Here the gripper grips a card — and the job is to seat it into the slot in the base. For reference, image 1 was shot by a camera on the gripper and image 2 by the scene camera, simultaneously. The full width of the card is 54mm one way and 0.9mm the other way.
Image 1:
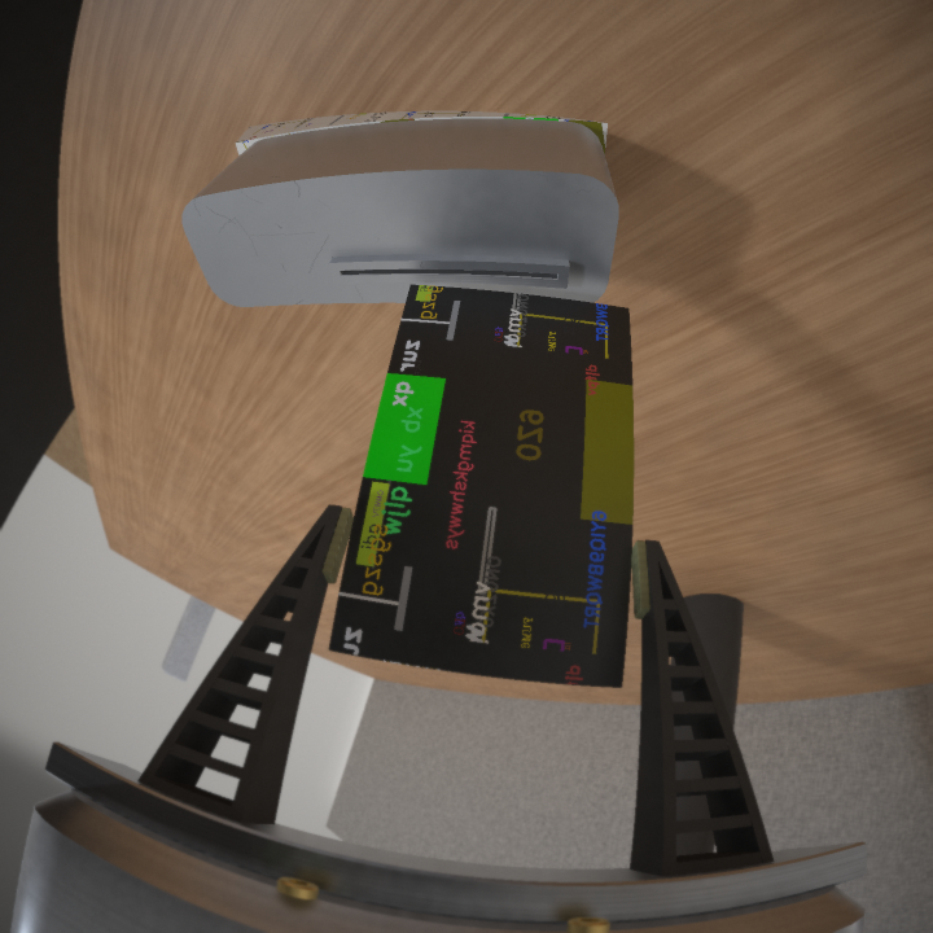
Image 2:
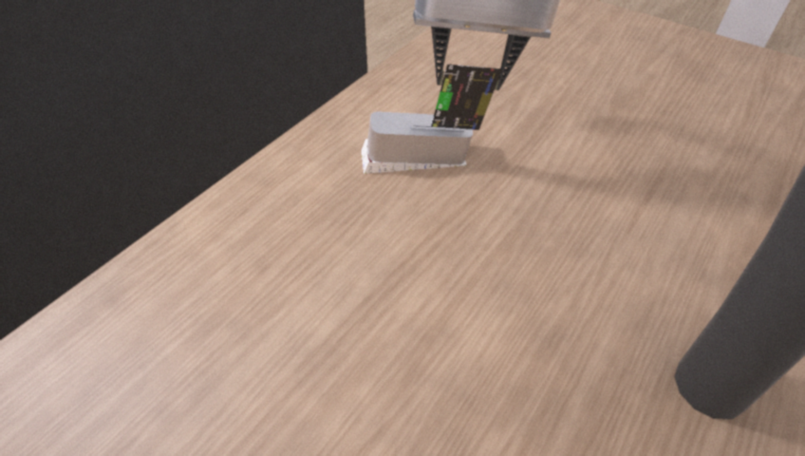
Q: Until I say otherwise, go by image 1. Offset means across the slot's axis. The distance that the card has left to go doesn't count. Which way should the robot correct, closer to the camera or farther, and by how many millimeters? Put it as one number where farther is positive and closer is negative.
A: -1.1 mm
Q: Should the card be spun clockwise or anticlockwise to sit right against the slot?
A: anticlockwise
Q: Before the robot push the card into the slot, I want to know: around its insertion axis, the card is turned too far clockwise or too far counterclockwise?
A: Too far clockwise
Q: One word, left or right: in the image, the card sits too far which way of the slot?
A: right
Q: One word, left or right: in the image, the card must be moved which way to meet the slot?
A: left
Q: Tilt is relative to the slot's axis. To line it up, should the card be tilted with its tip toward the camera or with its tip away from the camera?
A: Tilt it 11° with its tip away from the camera.
